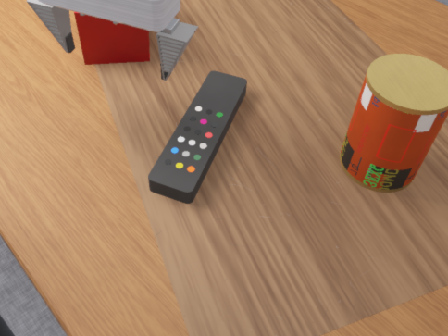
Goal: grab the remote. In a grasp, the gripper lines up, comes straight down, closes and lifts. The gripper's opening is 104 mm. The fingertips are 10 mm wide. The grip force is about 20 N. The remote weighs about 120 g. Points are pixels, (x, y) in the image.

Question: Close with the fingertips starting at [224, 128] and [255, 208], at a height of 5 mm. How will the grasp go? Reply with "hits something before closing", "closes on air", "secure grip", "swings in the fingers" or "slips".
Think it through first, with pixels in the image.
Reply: Way in: a finger hits the remote at [220, 119].
Answer: hits something before closing
